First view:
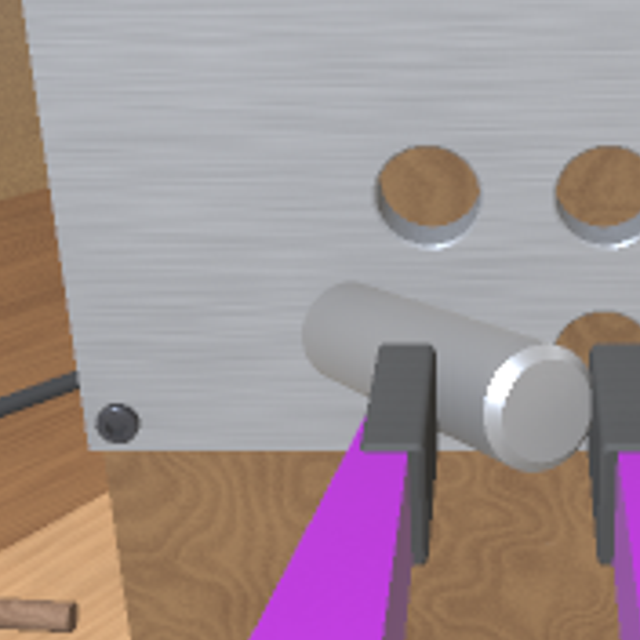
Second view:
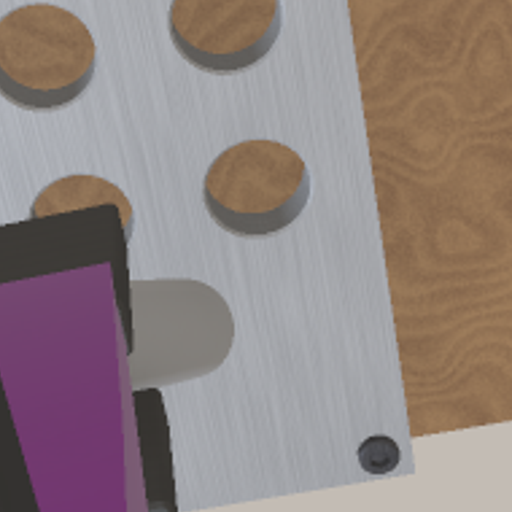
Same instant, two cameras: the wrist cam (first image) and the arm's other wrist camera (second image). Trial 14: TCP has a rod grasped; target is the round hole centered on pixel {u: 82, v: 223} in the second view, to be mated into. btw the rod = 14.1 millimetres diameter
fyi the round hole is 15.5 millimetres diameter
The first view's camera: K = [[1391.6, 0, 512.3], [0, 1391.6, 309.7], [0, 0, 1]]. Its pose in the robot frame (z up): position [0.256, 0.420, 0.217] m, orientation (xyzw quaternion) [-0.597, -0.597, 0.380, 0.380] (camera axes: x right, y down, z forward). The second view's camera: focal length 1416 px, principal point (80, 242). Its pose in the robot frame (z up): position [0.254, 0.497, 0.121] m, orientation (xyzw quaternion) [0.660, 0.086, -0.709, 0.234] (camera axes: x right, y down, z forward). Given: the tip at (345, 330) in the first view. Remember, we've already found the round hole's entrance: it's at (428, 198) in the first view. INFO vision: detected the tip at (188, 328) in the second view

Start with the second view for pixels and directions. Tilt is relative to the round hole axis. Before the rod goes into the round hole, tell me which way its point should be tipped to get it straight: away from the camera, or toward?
Toward
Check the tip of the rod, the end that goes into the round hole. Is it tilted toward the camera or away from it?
Away from it
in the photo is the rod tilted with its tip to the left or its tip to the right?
right
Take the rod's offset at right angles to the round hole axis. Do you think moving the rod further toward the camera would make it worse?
No
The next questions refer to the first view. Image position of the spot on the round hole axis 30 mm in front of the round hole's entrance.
(415, 279)
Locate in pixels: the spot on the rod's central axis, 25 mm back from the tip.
(424, 361)
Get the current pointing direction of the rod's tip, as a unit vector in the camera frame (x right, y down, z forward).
[-0.50, -0.14, 0.86]
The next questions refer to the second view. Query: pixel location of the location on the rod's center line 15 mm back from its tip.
(156, 333)
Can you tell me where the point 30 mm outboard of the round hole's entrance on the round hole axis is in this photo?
(78, 322)
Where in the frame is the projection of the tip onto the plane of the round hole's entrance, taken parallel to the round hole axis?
(182, 270)
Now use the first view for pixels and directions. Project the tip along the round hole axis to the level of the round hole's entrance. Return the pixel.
(358, 279)
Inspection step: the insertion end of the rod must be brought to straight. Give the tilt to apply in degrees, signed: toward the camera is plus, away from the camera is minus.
22°
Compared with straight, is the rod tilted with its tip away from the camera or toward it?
It's tilted with its tip away from the camera.
